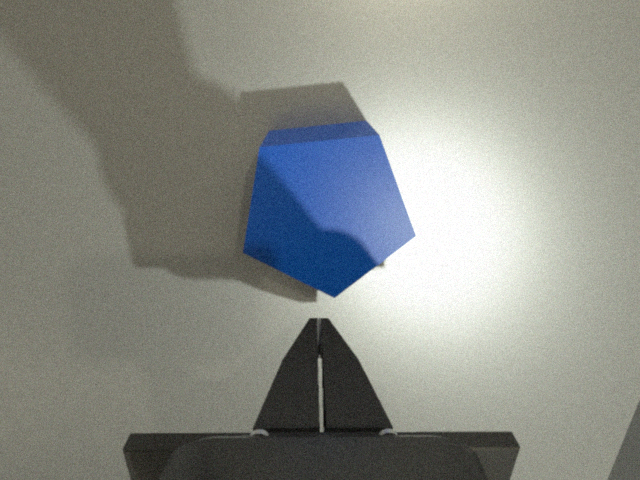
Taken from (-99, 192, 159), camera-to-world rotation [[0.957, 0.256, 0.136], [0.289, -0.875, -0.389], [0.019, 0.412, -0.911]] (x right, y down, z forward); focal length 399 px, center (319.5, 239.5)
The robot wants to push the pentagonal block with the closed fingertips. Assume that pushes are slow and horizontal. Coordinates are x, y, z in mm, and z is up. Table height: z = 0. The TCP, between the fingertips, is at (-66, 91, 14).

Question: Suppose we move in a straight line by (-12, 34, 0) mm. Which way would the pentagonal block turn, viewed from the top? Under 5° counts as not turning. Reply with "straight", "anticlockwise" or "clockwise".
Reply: straight

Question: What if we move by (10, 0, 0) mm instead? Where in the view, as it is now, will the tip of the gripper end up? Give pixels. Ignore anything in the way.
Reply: (340, 330)

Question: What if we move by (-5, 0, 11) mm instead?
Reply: (306, 337)
